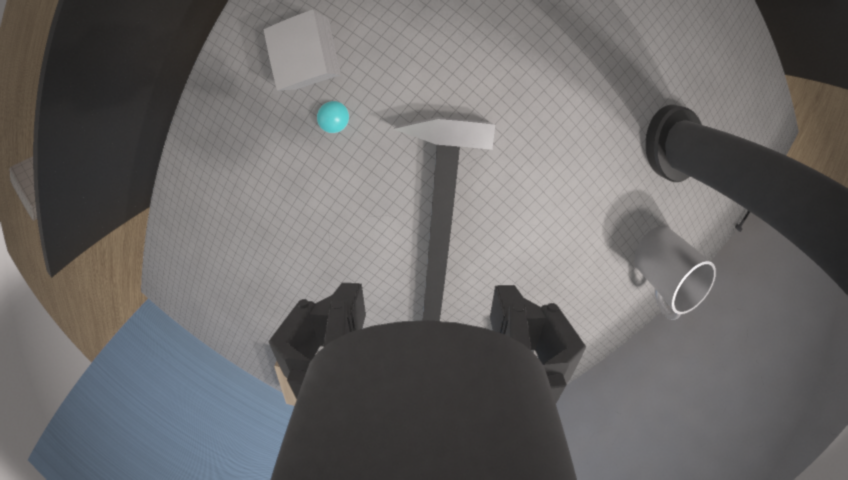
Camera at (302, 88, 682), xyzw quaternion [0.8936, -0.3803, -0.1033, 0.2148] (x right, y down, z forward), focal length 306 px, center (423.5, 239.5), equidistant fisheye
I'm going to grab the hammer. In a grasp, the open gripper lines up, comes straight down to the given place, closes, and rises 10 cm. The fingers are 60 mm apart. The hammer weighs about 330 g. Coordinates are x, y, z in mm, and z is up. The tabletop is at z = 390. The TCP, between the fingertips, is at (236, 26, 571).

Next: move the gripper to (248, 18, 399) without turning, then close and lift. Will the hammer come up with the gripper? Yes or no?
Yes

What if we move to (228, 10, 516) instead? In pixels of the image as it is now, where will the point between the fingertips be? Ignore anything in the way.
(437, 268)

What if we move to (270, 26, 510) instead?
(468, 204)

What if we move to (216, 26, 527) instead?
(405, 274)

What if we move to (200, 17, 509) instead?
(402, 281)
